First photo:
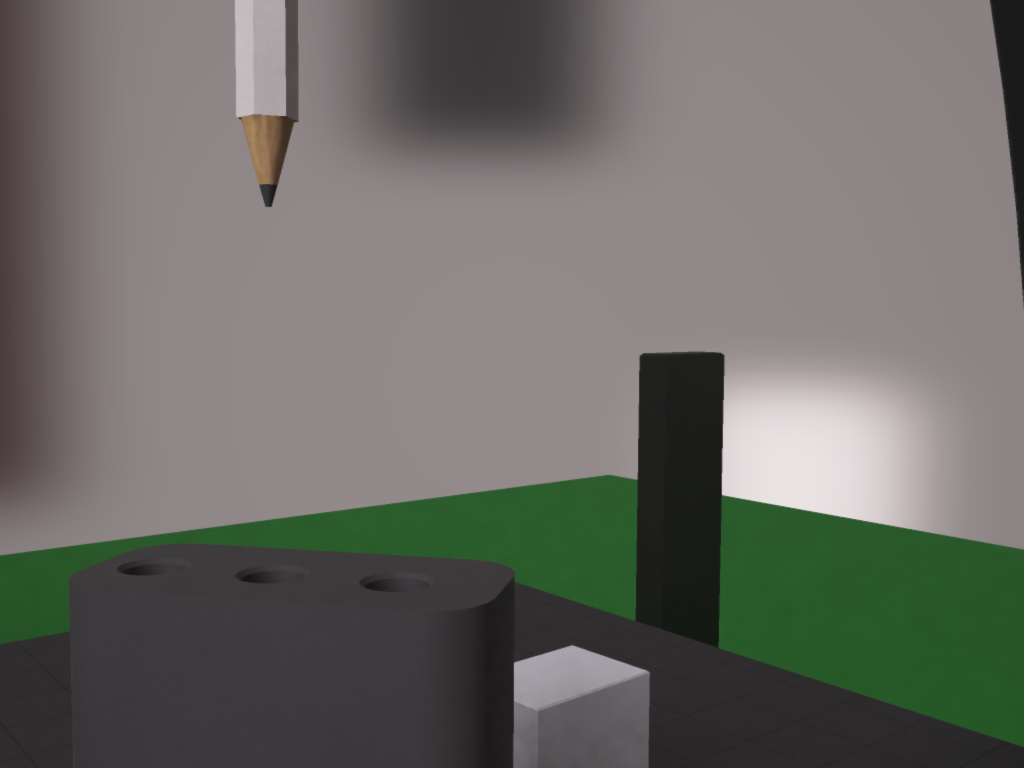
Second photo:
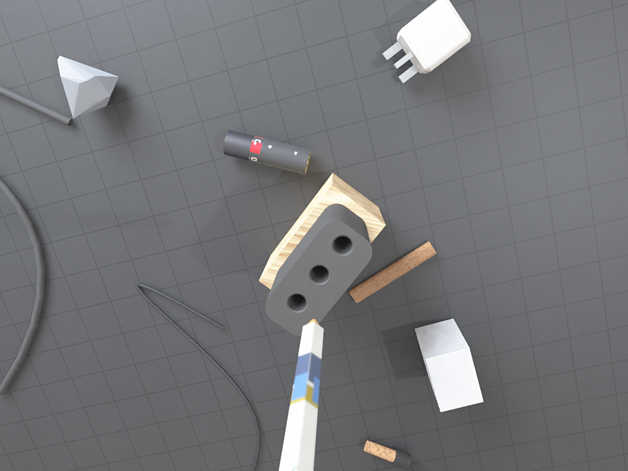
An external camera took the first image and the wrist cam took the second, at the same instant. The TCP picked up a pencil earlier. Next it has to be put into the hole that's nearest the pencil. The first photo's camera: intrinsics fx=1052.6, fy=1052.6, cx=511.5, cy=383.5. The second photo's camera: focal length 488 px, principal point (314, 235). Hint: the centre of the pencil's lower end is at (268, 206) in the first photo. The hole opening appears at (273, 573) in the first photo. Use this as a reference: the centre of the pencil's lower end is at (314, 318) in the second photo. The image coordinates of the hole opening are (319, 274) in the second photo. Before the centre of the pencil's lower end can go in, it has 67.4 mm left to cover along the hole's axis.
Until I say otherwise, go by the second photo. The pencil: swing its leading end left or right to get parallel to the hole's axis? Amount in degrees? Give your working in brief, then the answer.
Leading end at (314, 318)
50 mm back along its center line: (308, 371)
If it were straight, that would be at (308, 370)
The difference has a component of 0.3 px left
At about 2.51 px/mm, that's 0.3 / 2.51 = 0.1 mm
Its tail end leans asin(0.1 / 50) = 0° that way
So: 0°
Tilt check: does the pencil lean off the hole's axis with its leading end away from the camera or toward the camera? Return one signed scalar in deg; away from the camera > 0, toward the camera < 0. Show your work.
Leading end at (314, 318)
50 mm back along its center line: (308, 371)
If it were straight, that would be at (308, 370)
The difference has a component of 0.2 px away from the camera
At about 2.25 px/mm, that's 0.2 / 2.25 = 0.1 mm
Its tail end leans asin(0.1 / 50) = 0° that way
So: 0
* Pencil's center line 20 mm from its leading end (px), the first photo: (267, 94)
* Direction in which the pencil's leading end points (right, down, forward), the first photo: [-0.01, 1.00, 0.07]
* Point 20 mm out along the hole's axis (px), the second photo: (318, 285)
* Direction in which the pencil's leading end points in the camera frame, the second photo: [0.05, -0.25, 0.97]
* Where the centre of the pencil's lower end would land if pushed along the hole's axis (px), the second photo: (319, 274)
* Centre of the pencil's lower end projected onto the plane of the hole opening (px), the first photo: (272, 573)
